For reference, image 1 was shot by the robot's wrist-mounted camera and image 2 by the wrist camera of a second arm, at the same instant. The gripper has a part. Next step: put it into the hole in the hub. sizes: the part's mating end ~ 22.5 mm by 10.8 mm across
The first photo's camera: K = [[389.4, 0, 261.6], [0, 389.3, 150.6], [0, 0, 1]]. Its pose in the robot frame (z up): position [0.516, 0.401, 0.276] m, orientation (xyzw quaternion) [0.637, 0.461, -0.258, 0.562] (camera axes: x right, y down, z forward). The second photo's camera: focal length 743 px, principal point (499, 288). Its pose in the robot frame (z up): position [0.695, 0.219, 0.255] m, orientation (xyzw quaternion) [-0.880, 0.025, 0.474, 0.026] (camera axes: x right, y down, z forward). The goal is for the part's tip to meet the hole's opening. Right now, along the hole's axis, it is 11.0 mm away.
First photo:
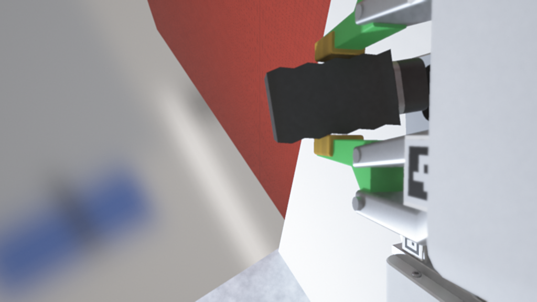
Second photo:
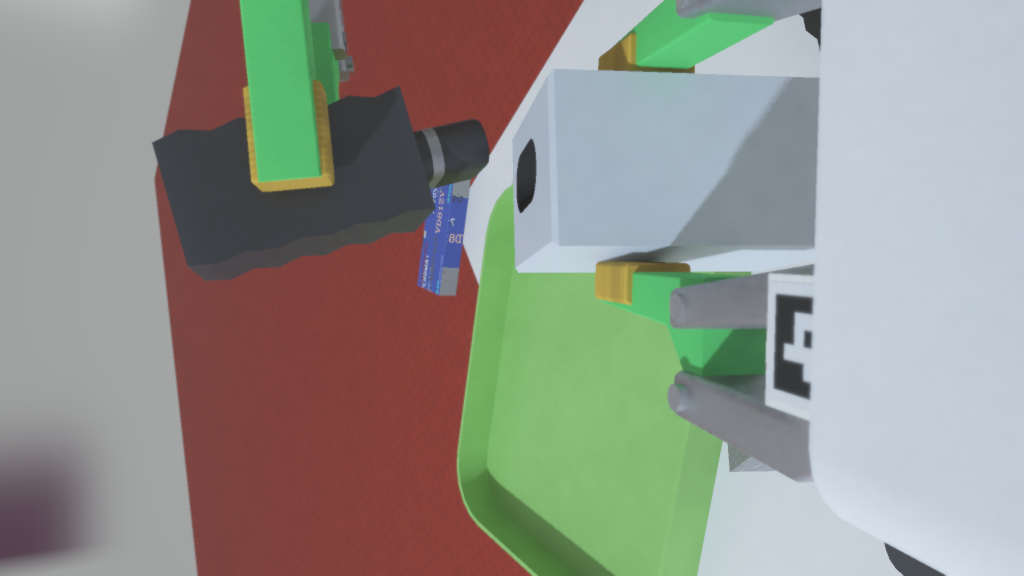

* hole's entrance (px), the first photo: (431, 92)
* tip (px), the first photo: (422, 83)
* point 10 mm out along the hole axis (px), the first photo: (412, 93)
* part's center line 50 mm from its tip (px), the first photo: (305, 103)
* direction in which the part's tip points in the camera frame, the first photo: [0.99, -0.16, 0.02]
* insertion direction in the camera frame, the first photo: [0.95, -0.06, 0.29]
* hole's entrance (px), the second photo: (525, 177)
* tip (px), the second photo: (475, 149)
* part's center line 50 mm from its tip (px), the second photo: (253, 200)
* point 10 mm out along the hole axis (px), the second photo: (481, 176)
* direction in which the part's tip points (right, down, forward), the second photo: [0.92, -0.27, 0.28]
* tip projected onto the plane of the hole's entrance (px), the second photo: (522, 150)
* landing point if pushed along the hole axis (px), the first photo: (443, 83)
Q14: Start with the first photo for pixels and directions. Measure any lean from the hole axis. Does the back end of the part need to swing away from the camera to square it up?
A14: No
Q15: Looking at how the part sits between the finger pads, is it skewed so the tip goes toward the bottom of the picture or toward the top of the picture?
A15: up
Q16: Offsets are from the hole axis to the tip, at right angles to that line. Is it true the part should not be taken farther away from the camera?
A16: No
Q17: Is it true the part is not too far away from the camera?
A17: Yes
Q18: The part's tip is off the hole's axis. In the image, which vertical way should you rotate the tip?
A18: Down
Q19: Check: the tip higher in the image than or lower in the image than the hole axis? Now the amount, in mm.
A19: higher, 4 mm
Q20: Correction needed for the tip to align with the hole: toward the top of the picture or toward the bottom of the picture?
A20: down
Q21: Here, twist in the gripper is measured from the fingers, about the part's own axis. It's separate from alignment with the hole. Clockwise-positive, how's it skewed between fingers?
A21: +3°
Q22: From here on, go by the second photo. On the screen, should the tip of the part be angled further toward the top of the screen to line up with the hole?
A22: No
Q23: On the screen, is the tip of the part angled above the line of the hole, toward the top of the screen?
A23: Yes
